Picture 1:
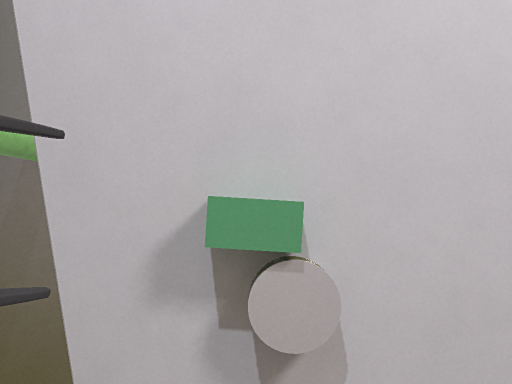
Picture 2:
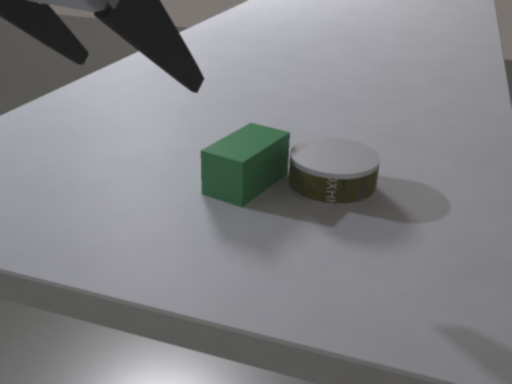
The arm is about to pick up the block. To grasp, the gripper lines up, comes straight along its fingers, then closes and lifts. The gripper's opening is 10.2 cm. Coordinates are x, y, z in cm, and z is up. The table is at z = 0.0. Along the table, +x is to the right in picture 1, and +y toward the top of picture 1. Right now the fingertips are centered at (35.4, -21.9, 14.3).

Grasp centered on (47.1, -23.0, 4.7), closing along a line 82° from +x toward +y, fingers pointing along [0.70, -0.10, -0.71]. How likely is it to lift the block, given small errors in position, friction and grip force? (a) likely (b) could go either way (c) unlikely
b
